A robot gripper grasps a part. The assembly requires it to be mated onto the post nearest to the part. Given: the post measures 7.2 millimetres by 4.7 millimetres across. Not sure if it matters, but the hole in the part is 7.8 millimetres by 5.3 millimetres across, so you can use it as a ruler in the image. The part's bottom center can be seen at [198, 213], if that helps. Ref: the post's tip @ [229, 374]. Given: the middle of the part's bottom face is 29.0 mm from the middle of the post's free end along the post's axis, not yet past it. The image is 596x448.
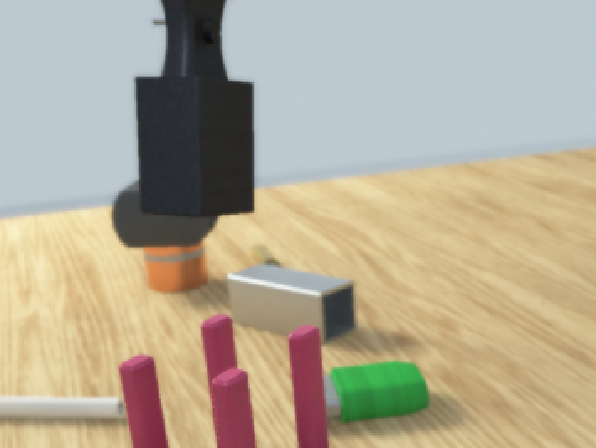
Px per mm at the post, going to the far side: 2.0
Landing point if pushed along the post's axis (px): [219, 376]
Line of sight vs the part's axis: 85.8 degrees
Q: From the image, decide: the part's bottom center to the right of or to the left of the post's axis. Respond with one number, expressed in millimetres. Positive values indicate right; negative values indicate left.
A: -1.7
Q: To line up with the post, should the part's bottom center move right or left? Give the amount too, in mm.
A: Right, 1.7 mm
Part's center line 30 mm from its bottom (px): [193, 14]
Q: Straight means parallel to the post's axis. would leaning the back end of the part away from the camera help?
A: no
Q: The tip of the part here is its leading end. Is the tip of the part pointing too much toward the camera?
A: Yes
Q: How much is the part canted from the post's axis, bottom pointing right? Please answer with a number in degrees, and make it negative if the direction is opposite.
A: -5.9
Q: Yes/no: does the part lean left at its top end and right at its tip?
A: no
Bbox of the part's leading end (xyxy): [138, 208, 256, 218]
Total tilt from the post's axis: 9.4 degrees
